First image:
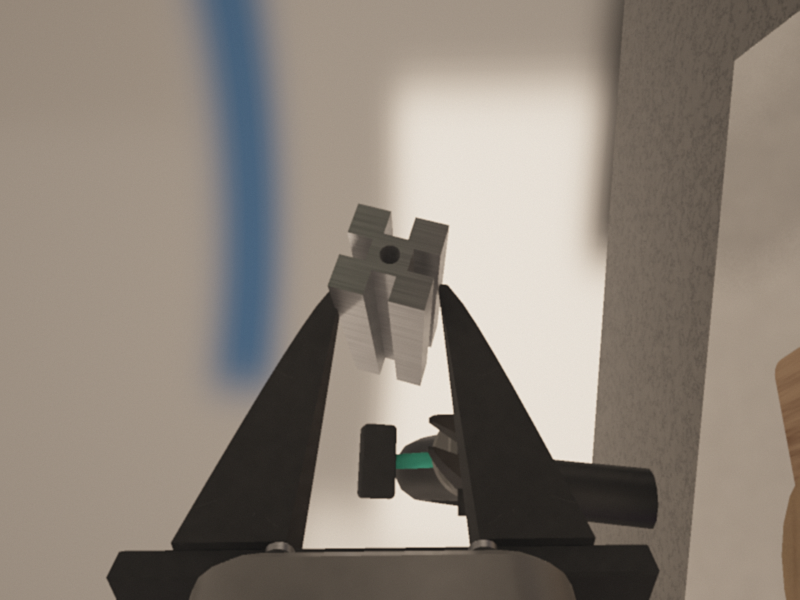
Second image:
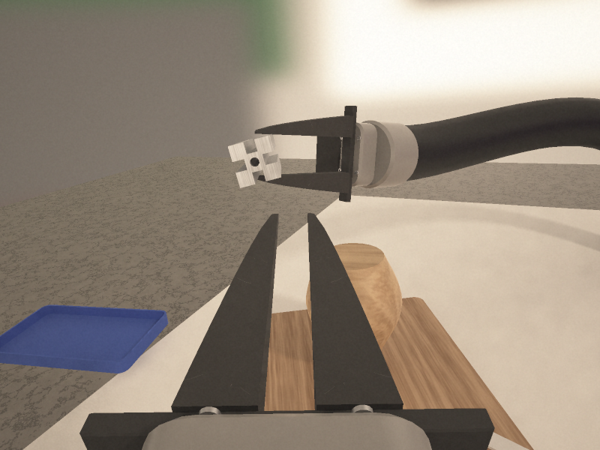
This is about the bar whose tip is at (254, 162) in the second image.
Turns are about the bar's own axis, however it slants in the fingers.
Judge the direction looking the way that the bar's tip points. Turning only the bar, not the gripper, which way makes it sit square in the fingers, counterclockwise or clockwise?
counterclockwise
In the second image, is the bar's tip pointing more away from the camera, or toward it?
toward
